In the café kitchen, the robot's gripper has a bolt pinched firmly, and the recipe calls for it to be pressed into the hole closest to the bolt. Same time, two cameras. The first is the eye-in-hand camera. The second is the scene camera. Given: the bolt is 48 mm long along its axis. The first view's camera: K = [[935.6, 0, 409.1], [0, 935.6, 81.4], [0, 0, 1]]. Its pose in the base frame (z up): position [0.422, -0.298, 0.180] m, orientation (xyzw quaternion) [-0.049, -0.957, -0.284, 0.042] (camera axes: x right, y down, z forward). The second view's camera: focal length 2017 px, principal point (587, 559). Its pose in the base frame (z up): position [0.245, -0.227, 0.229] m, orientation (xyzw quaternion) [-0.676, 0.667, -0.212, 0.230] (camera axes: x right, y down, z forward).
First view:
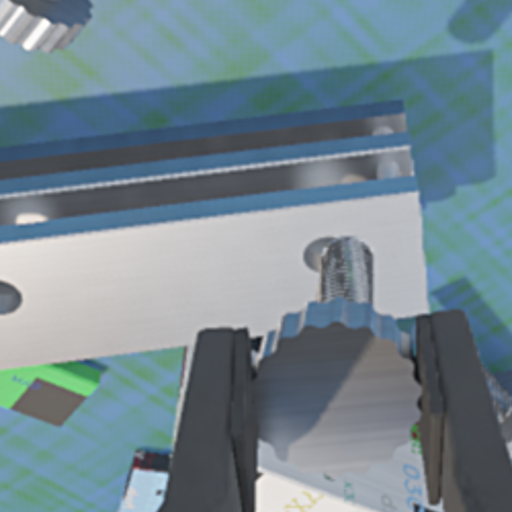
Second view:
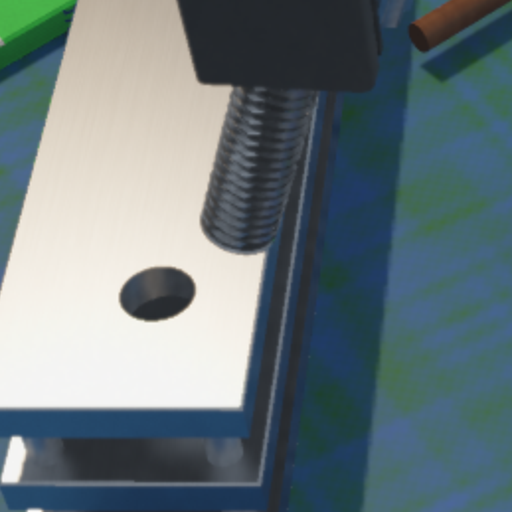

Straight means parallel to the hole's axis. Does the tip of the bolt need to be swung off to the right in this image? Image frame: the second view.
Yes.

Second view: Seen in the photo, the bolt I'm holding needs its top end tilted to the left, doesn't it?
Yes

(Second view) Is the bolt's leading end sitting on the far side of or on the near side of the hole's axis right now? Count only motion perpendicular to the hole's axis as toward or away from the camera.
near side

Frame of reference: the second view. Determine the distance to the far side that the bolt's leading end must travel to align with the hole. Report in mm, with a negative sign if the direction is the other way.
8.9

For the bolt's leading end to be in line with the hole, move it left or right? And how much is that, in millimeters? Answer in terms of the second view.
left, 11.9 mm
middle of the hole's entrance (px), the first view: (327, 255)
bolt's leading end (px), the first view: (348, 258)
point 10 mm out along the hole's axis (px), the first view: (329, 290)
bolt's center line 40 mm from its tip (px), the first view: (337, 372)
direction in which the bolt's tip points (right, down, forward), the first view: [-0.03, -0.23, 0.97]
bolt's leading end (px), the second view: (237, 229)
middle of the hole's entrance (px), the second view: (157, 293)
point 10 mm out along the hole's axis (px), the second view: (142, 239)
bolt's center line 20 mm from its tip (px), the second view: (270, 108)
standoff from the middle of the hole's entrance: 16.6 mm
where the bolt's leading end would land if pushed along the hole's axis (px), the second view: (257, 320)
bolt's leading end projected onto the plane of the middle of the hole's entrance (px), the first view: (343, 201)

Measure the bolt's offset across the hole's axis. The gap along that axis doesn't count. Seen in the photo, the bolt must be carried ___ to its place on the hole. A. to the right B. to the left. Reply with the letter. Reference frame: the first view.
B

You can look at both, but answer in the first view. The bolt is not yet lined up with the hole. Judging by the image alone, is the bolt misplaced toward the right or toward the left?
Toward the right

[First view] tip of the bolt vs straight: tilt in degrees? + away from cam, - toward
+20°

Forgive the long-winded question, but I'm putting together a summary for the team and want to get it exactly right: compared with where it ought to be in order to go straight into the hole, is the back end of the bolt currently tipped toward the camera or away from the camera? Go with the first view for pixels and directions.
Toward
